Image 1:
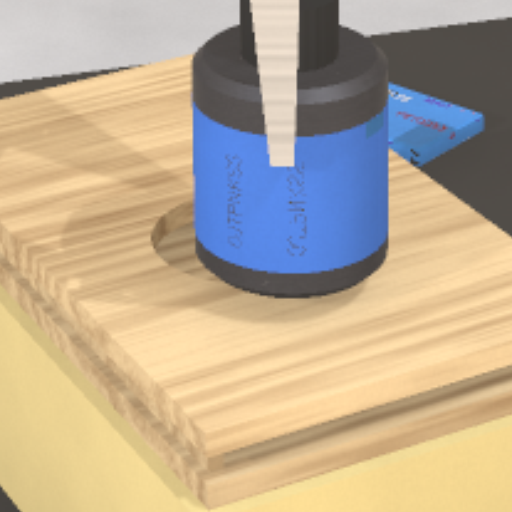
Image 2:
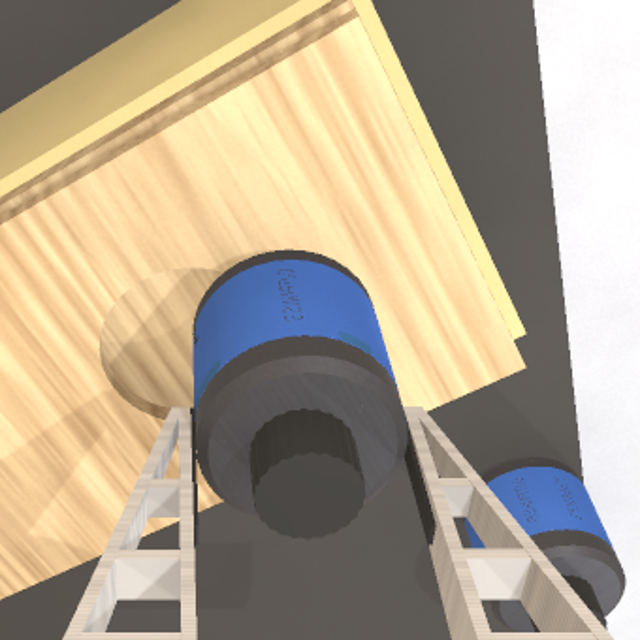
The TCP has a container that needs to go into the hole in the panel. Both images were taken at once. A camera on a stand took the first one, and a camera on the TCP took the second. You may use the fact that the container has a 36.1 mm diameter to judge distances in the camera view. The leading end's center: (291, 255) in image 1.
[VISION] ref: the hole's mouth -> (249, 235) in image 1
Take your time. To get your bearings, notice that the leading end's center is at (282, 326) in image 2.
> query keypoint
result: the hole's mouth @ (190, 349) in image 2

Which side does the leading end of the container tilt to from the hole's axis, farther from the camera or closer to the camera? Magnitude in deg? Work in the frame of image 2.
Farther, 1 deg

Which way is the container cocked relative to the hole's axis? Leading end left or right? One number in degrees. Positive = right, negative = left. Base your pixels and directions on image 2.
0

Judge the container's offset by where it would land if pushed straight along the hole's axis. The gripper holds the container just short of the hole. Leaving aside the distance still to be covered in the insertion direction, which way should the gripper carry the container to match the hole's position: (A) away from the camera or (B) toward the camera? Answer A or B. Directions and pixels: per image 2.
A

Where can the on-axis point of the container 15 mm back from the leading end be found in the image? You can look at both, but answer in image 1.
(290, 182)

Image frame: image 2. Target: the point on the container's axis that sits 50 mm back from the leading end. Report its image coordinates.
(307, 485)

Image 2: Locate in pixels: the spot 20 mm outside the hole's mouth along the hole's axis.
(192, 405)

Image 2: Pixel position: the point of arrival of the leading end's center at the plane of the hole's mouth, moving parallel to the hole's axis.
(280, 312)

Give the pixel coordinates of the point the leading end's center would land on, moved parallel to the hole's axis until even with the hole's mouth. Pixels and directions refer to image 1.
(291, 281)

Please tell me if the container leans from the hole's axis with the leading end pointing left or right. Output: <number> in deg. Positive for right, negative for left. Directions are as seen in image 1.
-1

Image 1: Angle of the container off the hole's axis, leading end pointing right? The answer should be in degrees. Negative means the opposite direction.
-1

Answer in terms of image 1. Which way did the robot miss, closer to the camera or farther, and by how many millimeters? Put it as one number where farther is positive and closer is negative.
-19 mm
